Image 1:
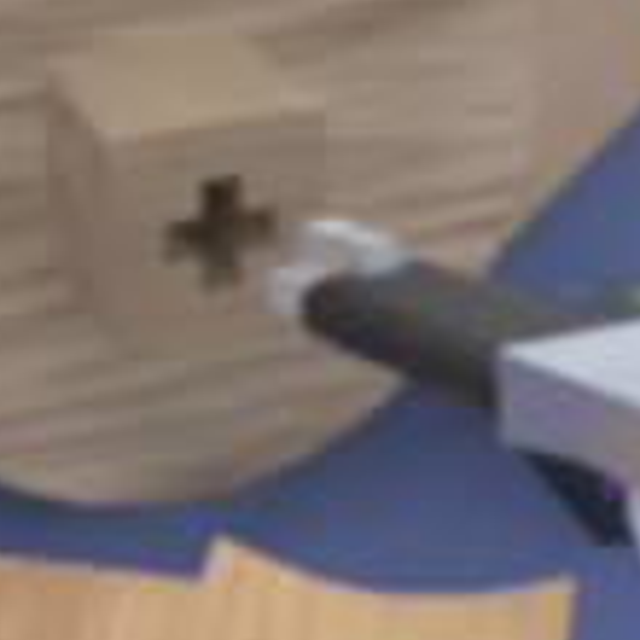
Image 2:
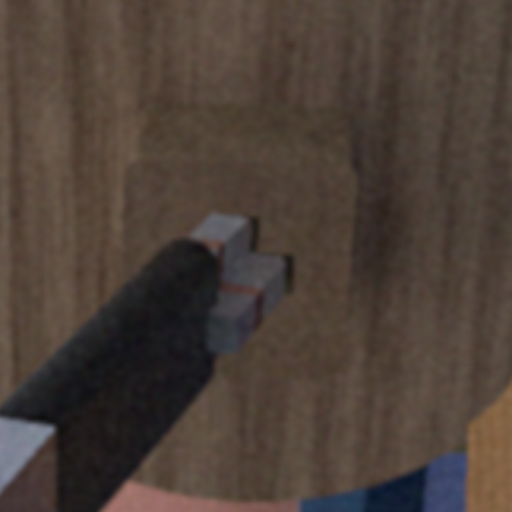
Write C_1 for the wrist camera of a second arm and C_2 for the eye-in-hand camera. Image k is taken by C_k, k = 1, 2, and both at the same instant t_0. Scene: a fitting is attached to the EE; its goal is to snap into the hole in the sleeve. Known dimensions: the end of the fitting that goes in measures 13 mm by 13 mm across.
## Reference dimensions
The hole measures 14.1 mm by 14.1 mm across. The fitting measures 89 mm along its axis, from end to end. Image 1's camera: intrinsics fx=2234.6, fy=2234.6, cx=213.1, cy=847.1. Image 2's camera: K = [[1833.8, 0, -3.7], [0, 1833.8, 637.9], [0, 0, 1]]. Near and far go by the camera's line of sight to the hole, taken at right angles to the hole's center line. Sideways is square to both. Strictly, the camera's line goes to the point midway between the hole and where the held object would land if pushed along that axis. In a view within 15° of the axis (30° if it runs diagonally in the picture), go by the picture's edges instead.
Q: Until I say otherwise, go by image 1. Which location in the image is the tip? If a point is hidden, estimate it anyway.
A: x=312, y=276
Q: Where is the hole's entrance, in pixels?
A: x=220, y=235
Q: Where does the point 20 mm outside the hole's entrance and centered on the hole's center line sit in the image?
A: x=288, y=309
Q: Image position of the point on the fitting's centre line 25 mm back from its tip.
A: x=407, y=313
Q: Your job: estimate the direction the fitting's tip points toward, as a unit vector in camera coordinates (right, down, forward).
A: [-0.36, -0.37, 0.86]
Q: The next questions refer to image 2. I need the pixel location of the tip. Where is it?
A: x=235, y=264
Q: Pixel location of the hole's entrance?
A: x=234, y=272
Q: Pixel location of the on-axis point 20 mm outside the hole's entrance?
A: x=227, y=338
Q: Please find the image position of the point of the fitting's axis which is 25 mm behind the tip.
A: x=157, y=347
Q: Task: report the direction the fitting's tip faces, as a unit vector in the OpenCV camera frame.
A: [0.41, -0.50, 0.76]
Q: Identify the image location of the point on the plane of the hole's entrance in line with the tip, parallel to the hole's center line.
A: x=239, y=224
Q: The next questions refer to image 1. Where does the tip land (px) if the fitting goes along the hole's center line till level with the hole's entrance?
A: x=267, y=229
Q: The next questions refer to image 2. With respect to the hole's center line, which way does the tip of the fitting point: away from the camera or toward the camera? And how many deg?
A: Toward, 1°
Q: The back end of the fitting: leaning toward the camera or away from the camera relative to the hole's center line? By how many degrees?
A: Away, 1°
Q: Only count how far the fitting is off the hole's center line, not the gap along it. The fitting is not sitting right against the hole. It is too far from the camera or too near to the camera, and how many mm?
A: Too near to the camera, by 6.0 mm.
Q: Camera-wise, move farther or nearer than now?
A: Farther
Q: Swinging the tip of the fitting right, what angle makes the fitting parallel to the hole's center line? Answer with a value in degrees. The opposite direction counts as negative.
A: -16
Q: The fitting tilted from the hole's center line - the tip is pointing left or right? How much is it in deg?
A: Right, 16°
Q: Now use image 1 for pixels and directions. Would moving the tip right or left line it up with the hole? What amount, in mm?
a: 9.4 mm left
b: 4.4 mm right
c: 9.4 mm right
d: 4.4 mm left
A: d
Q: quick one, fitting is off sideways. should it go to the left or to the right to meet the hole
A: to the left
